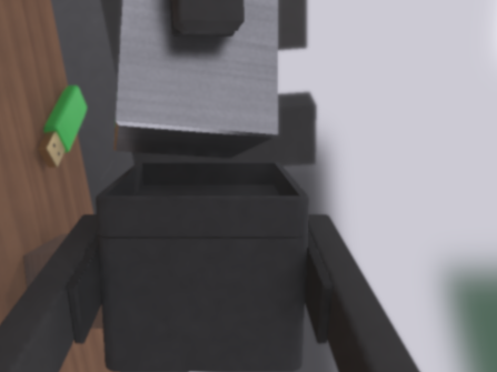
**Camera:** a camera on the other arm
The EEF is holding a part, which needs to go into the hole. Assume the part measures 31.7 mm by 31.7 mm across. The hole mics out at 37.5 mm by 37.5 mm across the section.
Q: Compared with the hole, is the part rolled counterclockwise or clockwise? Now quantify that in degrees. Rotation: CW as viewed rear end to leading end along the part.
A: Counterclockwise, 16°

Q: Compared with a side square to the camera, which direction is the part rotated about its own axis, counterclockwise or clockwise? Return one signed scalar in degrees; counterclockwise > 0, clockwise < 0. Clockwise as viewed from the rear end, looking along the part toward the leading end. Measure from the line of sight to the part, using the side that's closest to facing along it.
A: 10

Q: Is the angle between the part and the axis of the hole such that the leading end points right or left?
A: Left

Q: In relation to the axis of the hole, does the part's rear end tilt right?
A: Yes

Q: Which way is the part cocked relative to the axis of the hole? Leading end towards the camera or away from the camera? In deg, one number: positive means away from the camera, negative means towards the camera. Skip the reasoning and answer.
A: -18

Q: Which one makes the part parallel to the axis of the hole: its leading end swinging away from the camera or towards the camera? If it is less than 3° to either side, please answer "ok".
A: Away

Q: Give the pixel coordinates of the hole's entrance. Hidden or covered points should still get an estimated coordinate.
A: [205, 175]

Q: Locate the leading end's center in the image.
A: [185, 145]

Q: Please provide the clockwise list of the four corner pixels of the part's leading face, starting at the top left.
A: [118, 125], [273, 137], [229, 158], [115, 151]

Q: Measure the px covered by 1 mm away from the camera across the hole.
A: 0.9

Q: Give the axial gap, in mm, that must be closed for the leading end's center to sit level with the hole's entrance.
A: 7.6 mm

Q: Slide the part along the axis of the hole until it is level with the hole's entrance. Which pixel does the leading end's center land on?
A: [186, 177]

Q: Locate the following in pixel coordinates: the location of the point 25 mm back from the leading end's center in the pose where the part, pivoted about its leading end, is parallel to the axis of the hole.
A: [183, 31]

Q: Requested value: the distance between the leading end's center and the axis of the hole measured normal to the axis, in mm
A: 4.9 mm
